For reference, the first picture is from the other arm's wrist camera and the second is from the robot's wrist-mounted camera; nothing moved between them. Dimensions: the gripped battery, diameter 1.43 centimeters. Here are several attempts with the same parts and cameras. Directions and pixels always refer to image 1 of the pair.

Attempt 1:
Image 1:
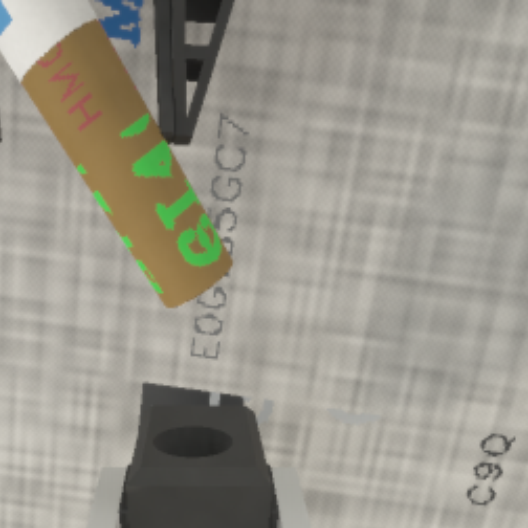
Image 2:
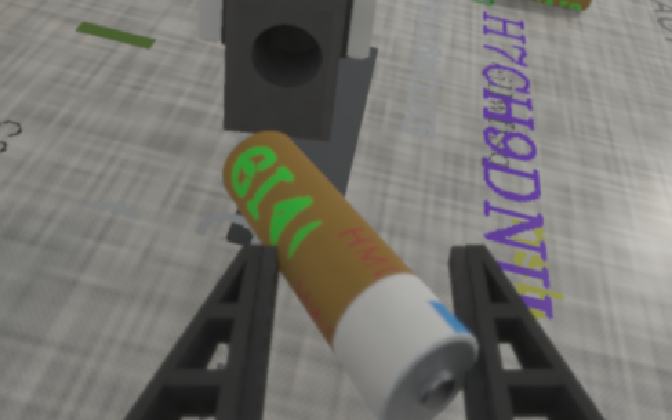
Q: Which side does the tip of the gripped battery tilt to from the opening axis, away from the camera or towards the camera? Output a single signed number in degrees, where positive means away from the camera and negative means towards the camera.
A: +6
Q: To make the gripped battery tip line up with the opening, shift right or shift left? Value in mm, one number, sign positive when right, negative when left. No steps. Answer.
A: -1.3
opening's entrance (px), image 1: [192, 441]

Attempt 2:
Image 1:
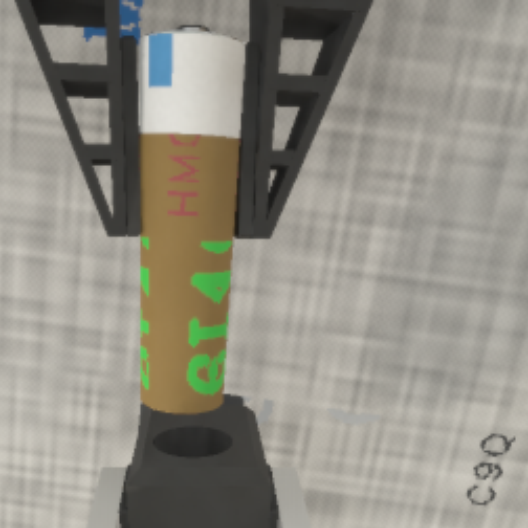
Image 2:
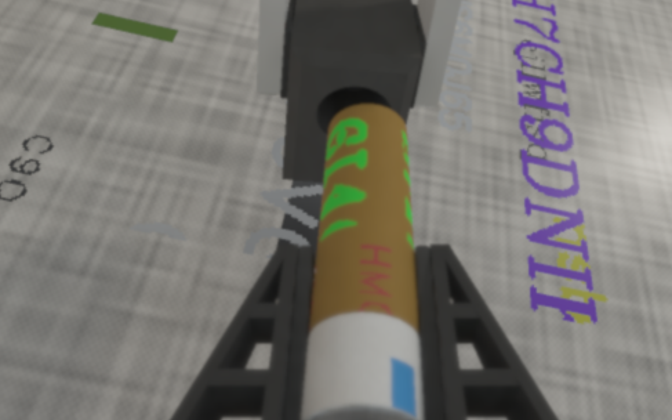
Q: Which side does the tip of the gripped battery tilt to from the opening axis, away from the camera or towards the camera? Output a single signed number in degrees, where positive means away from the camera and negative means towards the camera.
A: 0
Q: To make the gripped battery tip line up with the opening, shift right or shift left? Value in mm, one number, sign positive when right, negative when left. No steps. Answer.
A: +1.9
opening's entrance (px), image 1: [192, 441]

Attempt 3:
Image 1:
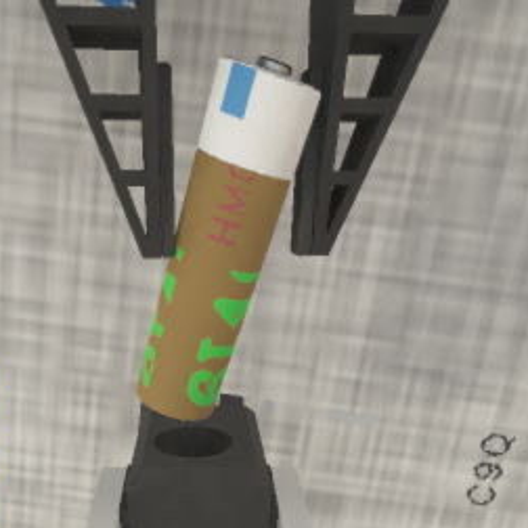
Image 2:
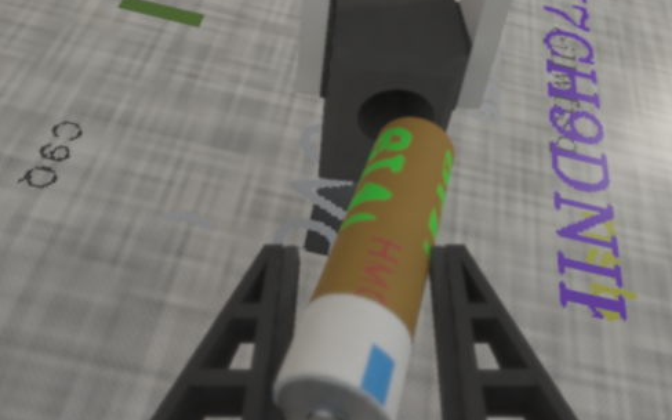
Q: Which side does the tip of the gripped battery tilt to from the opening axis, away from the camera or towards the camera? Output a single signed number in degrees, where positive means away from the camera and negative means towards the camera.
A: +8
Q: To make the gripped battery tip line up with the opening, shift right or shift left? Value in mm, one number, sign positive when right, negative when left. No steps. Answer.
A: +3.3
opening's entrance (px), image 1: [192, 441]

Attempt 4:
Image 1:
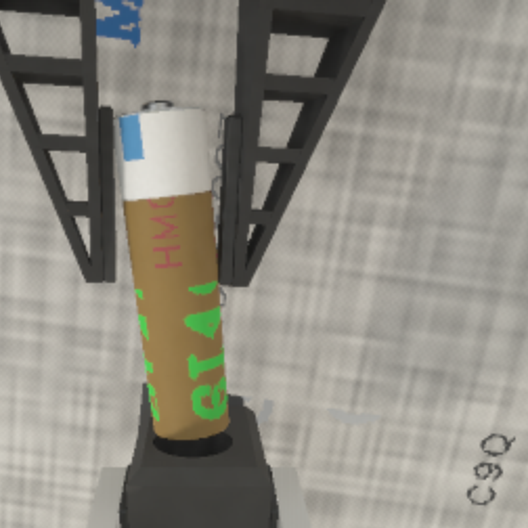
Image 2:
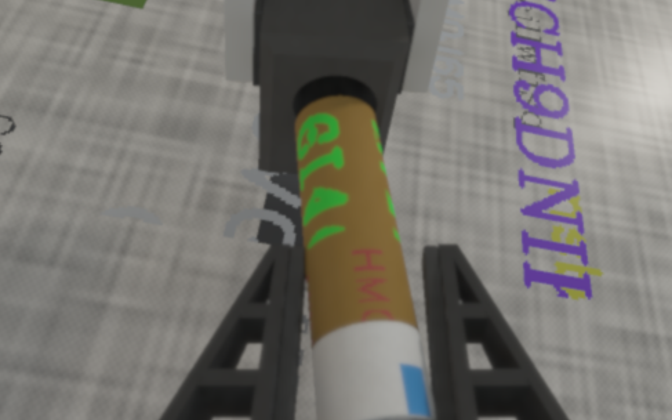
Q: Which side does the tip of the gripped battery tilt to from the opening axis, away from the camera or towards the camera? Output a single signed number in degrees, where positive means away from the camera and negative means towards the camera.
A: 0
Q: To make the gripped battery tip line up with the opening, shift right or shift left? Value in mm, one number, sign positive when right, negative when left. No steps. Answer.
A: +0.2
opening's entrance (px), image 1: [192, 441]

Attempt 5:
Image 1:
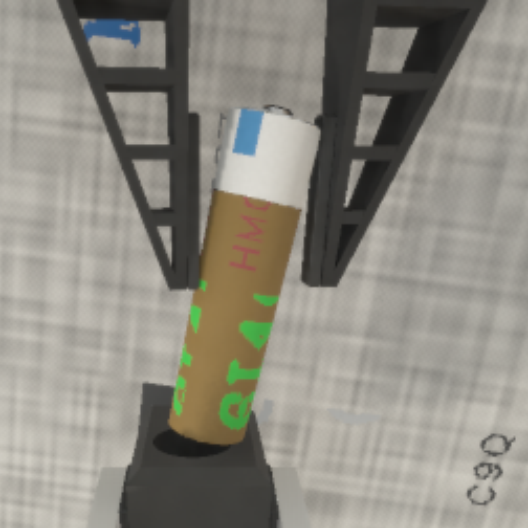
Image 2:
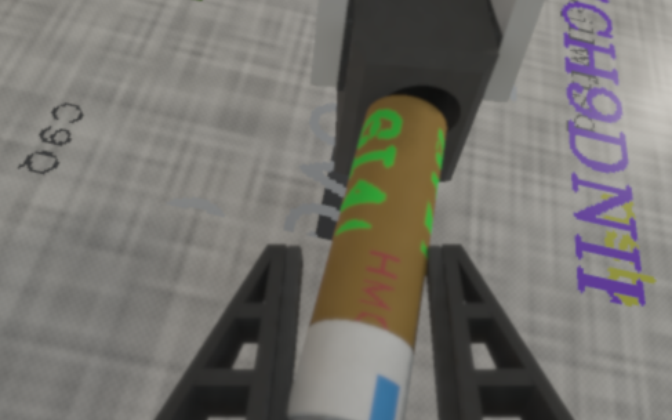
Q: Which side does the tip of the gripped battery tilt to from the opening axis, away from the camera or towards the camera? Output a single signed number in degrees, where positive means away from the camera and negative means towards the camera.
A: -2
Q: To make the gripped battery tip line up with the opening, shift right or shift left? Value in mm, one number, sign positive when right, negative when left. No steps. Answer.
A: -2.5
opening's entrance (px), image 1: [192, 441]
